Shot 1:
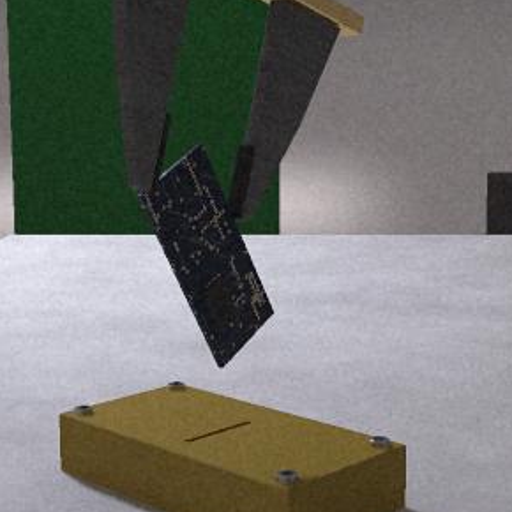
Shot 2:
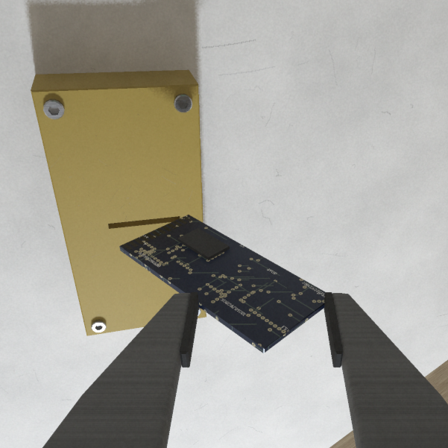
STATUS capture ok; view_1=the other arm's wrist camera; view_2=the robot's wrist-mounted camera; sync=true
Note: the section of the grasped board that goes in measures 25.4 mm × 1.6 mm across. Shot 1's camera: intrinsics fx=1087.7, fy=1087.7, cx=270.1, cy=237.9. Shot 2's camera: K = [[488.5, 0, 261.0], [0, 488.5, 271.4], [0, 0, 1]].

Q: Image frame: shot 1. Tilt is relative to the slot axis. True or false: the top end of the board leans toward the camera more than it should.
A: True

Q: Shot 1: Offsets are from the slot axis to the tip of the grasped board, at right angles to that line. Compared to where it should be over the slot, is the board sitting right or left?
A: right

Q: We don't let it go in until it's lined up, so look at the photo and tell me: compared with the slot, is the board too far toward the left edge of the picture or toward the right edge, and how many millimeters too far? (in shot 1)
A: Toward the right edge, 8.5 mm

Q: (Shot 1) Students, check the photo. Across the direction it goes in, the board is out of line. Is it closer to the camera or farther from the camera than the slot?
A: Closer

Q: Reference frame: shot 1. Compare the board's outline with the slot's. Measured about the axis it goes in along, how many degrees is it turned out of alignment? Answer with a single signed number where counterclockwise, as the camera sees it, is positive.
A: +2 degrees

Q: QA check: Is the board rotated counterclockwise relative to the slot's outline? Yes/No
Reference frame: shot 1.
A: Yes

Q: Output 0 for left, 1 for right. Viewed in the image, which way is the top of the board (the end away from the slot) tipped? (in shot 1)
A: 0
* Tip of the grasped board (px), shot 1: (247, 340)
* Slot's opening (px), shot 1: (219, 431)
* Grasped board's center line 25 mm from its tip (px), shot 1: (215, 270)
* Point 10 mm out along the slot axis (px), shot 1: (218, 399)
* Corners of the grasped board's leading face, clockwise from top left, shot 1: (270, 312), (274, 313), (223, 369), (218, 368)
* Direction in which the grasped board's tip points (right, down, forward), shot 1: [0.34, 0.81, 0.47]
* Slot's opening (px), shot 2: (144, 222)
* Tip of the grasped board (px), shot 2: (155, 231)
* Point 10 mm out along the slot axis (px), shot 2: (147, 236)
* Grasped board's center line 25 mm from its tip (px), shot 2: (209, 265)
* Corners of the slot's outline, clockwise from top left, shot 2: (107, 223), (180, 216), (180, 221), (108, 228)
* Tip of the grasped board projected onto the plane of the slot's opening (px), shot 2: (145, 187)
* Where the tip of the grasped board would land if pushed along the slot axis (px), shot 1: (248, 442)

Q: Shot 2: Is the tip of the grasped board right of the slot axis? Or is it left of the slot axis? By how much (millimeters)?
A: 2.8 mm right

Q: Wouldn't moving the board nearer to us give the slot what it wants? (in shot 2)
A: No

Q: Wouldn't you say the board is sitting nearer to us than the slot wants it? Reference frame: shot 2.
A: Yes
